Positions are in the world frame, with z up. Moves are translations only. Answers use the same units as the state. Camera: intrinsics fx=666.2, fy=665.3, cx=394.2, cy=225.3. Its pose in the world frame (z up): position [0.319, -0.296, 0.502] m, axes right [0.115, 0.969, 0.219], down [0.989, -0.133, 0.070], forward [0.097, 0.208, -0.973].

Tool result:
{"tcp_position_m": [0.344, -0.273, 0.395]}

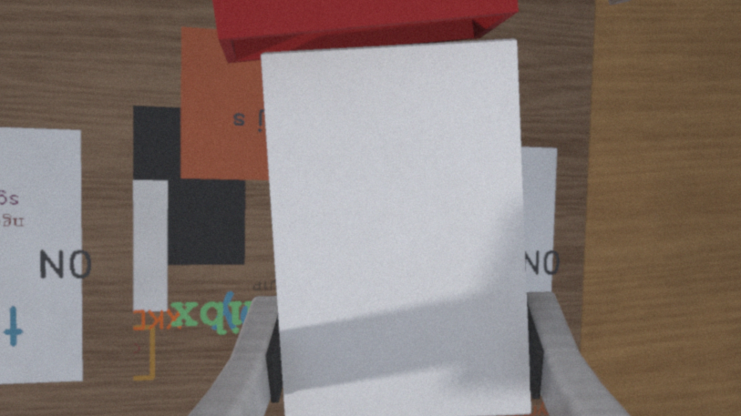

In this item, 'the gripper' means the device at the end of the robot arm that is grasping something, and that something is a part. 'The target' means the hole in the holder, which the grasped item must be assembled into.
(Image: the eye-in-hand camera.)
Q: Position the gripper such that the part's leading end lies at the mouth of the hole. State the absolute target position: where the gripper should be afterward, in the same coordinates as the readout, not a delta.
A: [0.342, -0.277, 0.400]
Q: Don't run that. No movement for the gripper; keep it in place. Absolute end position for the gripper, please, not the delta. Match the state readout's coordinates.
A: [0.344, -0.273, 0.395]
